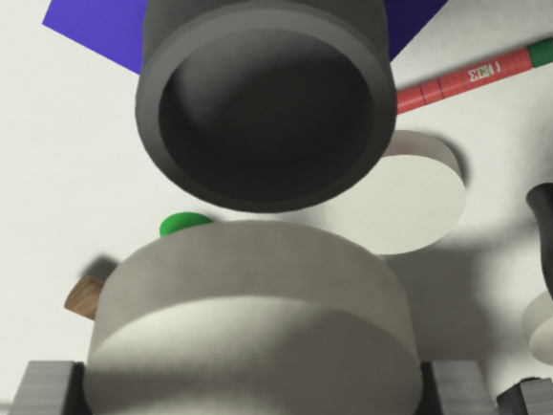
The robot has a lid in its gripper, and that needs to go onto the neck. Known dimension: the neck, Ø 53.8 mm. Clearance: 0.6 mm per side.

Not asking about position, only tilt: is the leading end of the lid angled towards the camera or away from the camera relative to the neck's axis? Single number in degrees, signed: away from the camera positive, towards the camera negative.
0
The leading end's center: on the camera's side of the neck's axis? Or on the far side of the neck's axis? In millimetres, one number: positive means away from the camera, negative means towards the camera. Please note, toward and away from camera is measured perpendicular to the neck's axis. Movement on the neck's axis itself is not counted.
20
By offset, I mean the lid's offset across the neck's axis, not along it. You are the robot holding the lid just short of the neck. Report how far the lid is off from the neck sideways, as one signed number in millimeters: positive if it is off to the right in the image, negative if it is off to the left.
-3 mm
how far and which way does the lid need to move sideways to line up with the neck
3 mm right
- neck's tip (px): (265, 125)
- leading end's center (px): (253, 326)
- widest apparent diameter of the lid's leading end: 310 px
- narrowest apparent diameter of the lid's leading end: 184 px
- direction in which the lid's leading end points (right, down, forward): [0.00, -0.73, 0.69]
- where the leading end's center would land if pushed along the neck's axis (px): (253, 196)
